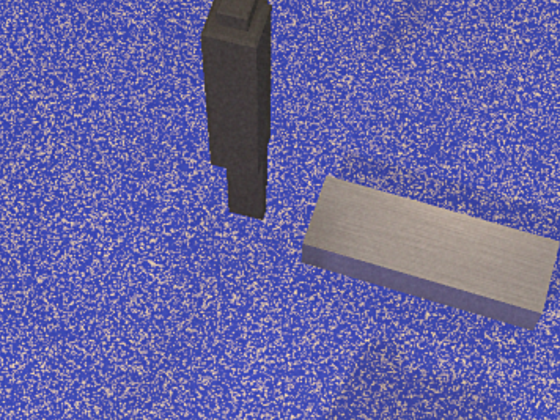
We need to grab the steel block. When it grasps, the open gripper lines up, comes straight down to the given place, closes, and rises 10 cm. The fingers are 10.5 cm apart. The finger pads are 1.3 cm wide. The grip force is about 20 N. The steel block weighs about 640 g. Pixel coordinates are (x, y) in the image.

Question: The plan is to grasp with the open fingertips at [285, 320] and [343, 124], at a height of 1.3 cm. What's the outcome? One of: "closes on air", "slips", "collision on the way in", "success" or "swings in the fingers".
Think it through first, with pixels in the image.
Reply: Way in: clear.
The fingers overlap it by 0.7 cm from their tips.
Width at the pads: 3.6 cm
Once gripped, the pads press on it head-on.
Weight: about 640 g
Center of mass: [428, 252], 5.2 cm horizontally from the middle of where it's gripped
That's more twist than the pads can resist.
Answer: swings in the fingers
